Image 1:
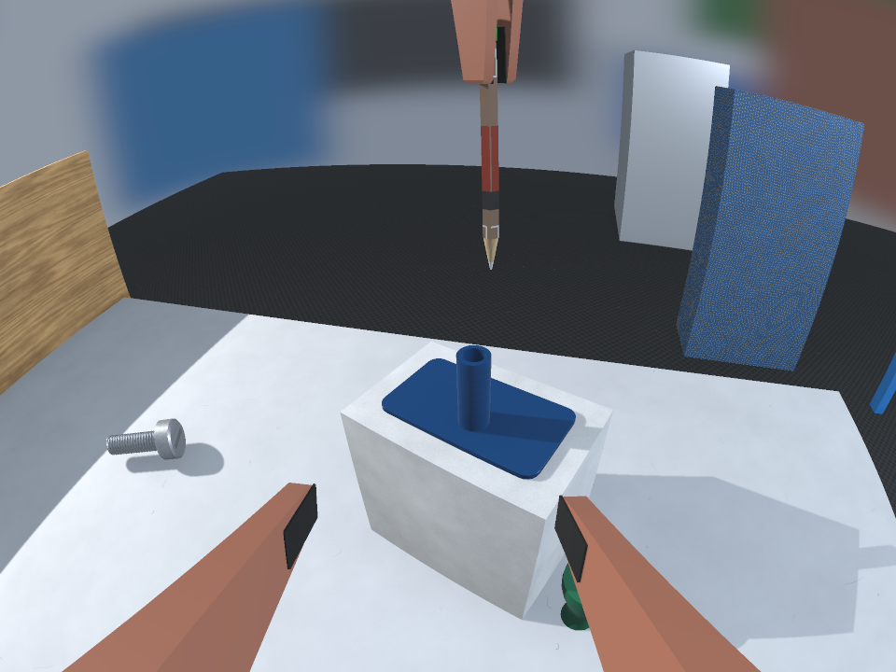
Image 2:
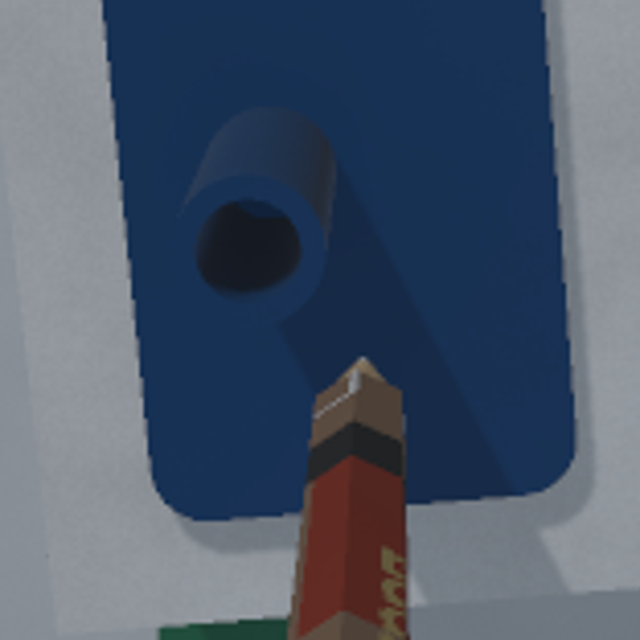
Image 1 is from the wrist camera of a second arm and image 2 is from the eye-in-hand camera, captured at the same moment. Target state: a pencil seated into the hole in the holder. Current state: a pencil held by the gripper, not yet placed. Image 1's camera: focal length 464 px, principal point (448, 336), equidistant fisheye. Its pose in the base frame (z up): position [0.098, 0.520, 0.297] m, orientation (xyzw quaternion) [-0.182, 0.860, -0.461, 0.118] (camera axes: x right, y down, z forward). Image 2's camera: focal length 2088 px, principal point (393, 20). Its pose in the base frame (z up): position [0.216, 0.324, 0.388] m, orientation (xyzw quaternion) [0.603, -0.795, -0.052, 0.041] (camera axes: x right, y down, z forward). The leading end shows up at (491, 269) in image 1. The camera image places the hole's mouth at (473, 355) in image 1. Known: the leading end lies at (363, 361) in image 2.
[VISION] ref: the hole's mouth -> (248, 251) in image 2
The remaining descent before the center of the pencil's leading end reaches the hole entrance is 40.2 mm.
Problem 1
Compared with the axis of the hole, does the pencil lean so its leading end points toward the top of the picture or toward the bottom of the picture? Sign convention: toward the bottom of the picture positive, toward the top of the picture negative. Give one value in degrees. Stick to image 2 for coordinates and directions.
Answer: 1

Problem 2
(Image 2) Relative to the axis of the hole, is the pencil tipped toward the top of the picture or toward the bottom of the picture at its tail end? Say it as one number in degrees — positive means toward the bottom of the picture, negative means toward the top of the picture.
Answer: -1
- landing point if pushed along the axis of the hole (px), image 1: (490, 343)
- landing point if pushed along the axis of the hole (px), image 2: (367, 252)
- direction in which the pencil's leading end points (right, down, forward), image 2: [0.00, -0.12, 0.99]

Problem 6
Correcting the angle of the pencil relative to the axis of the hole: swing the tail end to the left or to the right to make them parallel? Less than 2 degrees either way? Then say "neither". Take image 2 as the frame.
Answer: neither
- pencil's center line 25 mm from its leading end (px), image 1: (490, 216)
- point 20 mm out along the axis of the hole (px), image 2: (234, 300)

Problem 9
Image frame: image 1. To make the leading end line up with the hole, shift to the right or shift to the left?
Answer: left

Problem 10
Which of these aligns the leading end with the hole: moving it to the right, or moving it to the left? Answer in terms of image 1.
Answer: left
